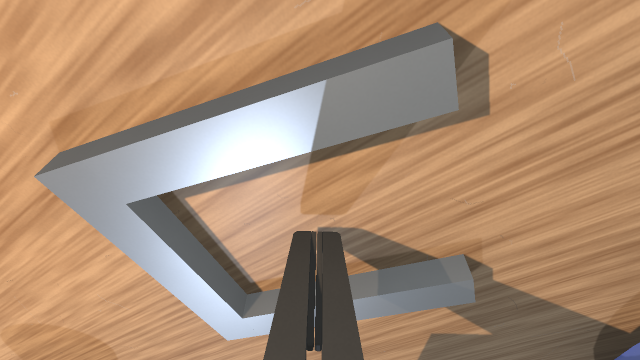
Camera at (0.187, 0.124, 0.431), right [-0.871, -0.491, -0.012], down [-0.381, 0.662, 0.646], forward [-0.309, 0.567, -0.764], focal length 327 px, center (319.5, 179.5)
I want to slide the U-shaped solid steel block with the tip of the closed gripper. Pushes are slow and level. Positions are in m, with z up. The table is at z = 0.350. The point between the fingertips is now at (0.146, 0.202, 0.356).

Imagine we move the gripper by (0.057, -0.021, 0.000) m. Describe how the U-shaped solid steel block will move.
It slides, and turns counterclockwise by about 5° (seen from above).

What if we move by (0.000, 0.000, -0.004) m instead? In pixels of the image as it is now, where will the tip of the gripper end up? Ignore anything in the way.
(317, 226)
